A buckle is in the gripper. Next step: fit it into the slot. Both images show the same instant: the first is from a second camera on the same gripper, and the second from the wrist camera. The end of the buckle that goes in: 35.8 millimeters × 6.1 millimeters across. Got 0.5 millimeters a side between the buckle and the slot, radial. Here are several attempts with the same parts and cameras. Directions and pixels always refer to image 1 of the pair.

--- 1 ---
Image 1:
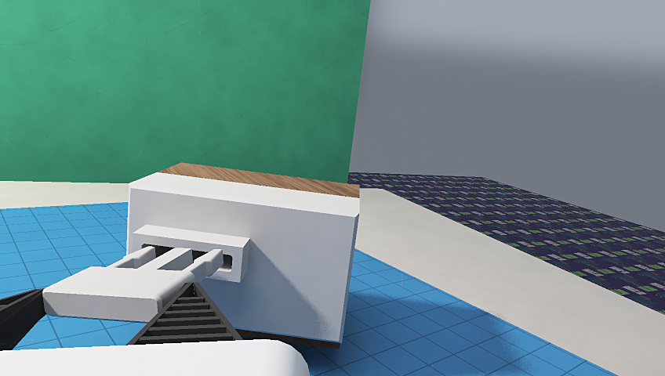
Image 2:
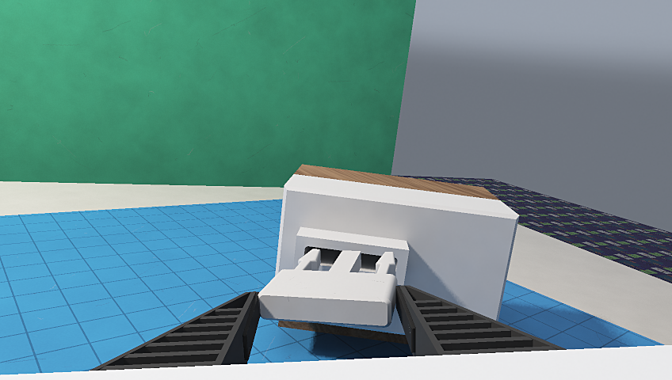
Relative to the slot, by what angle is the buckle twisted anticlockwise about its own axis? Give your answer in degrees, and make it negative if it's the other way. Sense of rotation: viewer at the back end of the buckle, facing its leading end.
9
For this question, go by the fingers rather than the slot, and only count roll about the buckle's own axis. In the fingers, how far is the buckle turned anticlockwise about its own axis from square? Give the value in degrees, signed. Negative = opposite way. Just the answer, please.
0

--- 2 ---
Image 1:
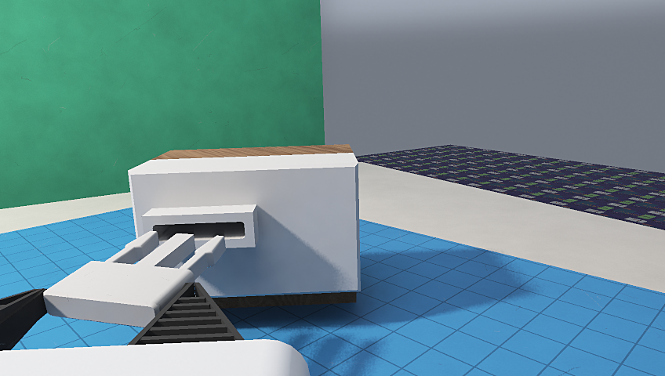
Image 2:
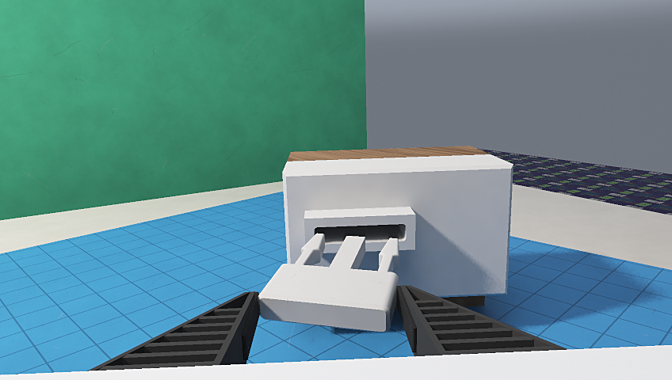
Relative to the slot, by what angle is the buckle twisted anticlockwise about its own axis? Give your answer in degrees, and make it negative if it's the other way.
0
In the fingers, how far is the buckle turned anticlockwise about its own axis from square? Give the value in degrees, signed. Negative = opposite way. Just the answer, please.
1

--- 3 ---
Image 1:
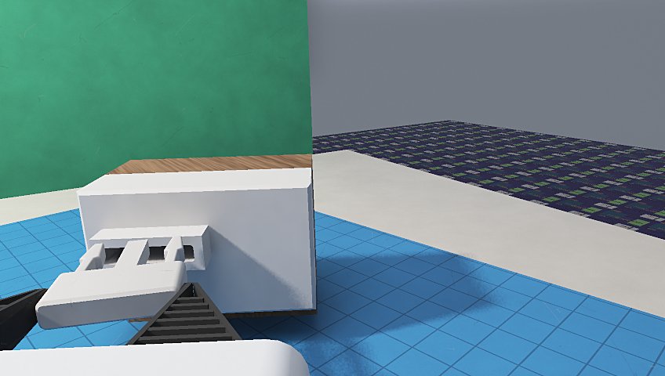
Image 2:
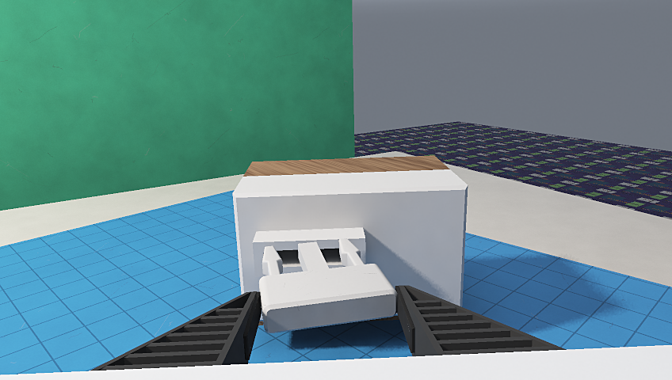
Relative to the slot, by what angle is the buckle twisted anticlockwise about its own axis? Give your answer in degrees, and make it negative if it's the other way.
0
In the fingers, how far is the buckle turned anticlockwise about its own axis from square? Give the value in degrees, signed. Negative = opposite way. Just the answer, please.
0

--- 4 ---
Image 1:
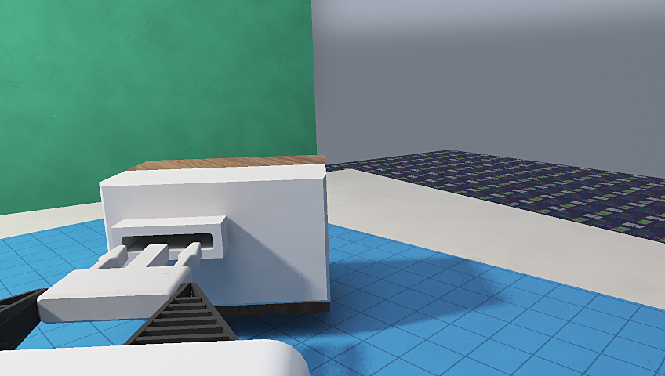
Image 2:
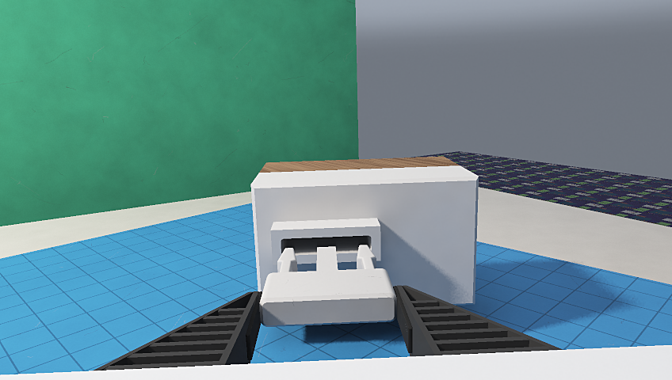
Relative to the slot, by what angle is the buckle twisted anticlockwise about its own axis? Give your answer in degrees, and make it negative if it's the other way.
0
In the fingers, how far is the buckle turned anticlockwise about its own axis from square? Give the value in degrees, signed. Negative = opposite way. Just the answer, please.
0

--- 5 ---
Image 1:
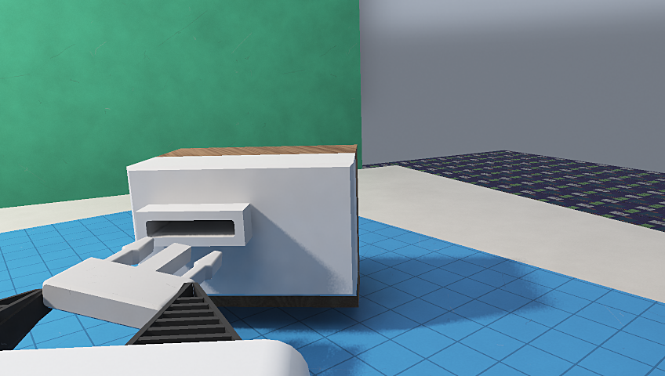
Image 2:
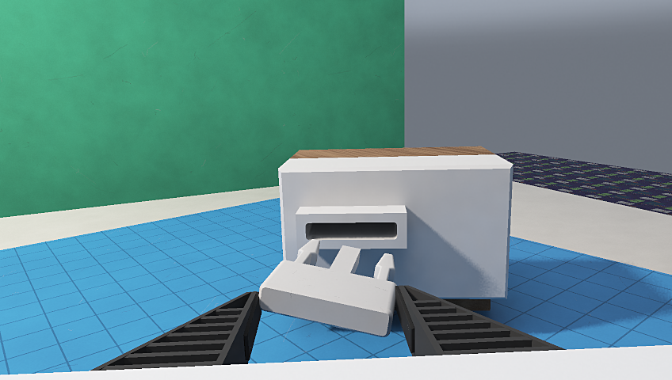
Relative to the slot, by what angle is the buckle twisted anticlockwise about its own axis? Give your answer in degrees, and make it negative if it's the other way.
-10
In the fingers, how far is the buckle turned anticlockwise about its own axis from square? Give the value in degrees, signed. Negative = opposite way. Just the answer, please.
-10
